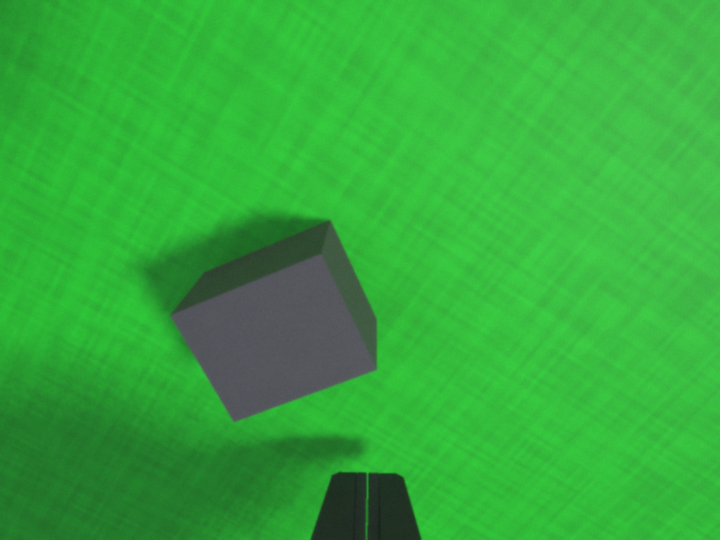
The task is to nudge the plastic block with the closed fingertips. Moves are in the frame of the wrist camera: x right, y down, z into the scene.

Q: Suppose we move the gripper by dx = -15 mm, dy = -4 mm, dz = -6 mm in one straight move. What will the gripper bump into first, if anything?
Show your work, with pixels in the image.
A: Path of the gripper's tip: (367, 479) to (289, 470)
Height above the table: 10 mm to 15 mm
Nothing is in the way.
Answer: Nothing
